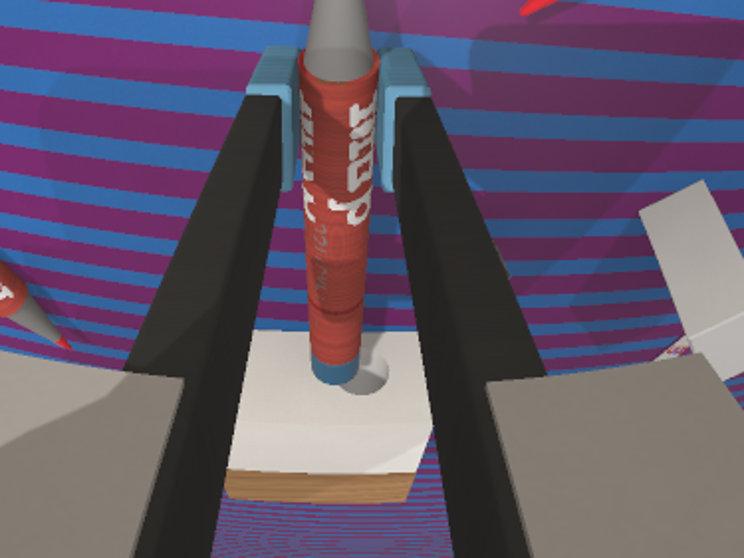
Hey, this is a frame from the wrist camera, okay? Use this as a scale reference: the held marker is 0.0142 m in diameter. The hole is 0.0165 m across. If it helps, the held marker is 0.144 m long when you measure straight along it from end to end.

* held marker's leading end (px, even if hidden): (335, 366)
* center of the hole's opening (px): (361, 371)
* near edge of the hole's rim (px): (360, 395)
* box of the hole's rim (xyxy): [333, 348, 389, 395]
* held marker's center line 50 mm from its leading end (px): (336, 274)
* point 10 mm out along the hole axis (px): (362, 356)
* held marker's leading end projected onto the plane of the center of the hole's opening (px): (335, 366)
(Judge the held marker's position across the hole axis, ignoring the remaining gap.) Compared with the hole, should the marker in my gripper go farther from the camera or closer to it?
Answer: It should go closer to the camera.
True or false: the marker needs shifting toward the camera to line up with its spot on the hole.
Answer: True
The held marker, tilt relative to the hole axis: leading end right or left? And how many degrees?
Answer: 0°
